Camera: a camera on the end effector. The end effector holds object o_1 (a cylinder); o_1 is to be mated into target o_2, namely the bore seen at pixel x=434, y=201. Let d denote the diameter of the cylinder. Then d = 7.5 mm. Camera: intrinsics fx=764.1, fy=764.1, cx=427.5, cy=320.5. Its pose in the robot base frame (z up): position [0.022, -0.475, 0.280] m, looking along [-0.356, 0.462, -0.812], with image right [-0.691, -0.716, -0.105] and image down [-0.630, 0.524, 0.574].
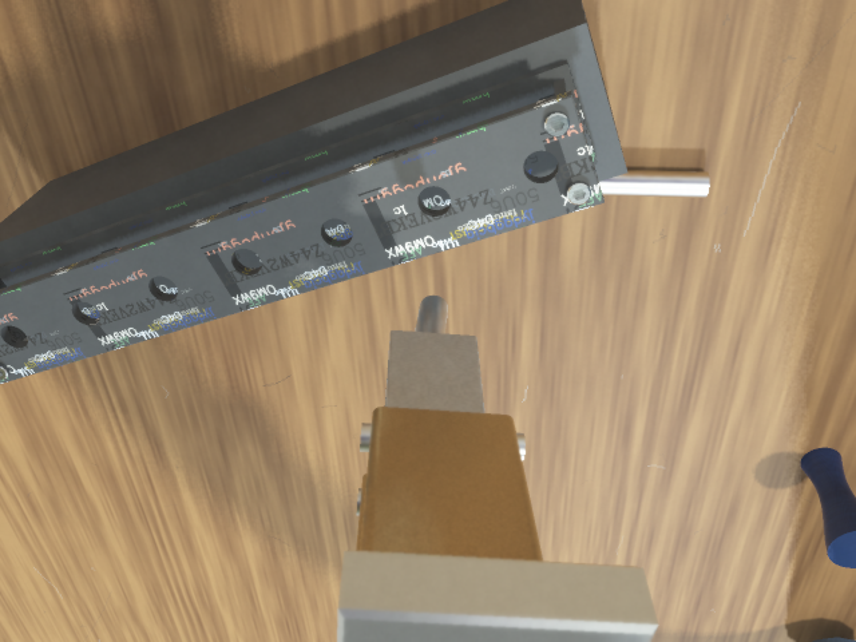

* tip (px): [433, 307]
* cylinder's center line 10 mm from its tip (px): [430, 328]
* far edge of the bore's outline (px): [431, 216]
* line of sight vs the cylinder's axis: 31°
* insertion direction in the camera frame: [0.10, -0.57, 0.81]
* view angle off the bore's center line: 27°
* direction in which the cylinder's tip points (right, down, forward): [0.09, -0.53, 0.85]
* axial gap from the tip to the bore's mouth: 22.4 mm
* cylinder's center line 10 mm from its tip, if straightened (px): [429, 329]
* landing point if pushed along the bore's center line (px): [441, 263]
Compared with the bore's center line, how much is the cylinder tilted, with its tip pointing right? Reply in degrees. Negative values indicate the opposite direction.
-1
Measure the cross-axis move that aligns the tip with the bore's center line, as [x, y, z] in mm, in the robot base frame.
[15.4, -11.9, 0.0]
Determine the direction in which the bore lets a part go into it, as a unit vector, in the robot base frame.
[0.00, 0.00, -1.00]
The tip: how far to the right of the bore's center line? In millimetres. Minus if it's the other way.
5.3
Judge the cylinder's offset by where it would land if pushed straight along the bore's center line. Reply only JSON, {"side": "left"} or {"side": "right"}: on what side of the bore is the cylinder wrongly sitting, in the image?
{"side": "right"}
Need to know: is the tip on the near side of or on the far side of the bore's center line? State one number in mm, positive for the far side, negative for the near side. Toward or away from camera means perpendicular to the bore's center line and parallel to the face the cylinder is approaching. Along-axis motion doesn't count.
18.7
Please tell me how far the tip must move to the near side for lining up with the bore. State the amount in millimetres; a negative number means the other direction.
18.7
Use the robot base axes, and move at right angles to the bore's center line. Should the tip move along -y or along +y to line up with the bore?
-y
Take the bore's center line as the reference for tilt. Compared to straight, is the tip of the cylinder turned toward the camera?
No
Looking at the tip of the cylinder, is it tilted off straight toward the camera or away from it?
Away
